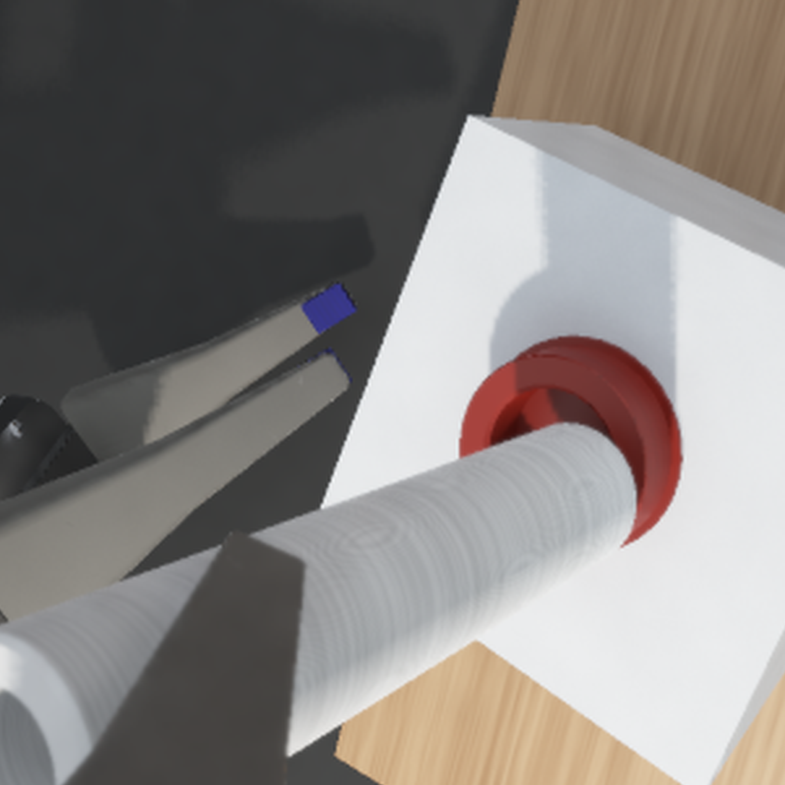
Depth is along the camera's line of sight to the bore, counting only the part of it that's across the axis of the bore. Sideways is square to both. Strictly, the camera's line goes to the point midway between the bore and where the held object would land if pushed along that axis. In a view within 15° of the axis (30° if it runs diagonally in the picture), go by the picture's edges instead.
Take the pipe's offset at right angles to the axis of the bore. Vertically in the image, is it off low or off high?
Low
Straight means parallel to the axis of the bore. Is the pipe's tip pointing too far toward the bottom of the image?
Yes
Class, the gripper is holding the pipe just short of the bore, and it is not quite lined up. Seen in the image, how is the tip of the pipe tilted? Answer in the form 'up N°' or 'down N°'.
down 2°
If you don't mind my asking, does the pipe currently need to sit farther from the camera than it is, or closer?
farther
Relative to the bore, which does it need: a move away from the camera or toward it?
away
